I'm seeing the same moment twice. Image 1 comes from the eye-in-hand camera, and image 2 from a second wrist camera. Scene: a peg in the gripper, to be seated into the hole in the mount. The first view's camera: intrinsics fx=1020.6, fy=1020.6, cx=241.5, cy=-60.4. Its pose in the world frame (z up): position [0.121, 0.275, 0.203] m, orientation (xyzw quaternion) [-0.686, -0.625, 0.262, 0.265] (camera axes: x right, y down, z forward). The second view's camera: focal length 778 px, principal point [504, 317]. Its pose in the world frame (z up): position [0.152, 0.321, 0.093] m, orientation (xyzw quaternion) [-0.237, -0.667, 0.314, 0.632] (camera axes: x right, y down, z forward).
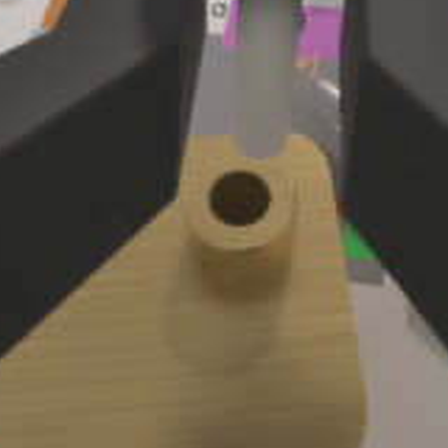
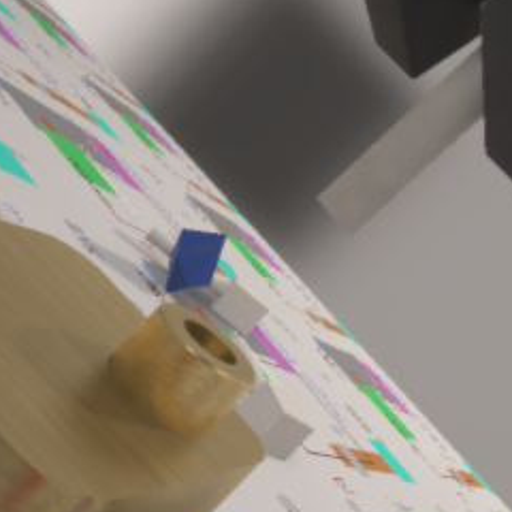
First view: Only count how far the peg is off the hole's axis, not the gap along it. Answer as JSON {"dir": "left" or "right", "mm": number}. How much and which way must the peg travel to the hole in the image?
{"dir": "left", "mm": 3}
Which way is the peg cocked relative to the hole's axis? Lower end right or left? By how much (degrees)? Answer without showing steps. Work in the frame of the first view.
3° left
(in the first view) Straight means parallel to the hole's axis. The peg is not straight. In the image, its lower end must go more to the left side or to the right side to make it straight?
right
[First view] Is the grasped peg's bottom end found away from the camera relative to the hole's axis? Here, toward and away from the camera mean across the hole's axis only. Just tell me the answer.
no
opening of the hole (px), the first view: [239, 198]
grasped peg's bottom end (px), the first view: [259, 135]
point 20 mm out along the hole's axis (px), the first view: [235, 127]
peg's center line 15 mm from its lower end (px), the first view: [264, 68]
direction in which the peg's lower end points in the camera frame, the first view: [-0.03, 0.69, 0.72]
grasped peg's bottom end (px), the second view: [336, 217]
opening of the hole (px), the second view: [210, 342]
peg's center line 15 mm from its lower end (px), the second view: [413, 145]
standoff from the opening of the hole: 27 mm
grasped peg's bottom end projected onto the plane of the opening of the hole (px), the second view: [204, 354]
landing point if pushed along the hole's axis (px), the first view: [262, 233]
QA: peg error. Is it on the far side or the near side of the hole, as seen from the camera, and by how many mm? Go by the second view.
Near side, 7 mm
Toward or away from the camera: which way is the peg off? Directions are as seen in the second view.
Toward the camera
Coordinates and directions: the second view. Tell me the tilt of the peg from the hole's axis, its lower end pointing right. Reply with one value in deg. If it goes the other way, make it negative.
-3
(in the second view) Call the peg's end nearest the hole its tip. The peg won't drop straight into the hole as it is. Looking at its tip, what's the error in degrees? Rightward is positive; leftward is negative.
-3°
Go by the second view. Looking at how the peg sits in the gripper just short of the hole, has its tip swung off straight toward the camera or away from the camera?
Its tip has swung 2° away from the camera.
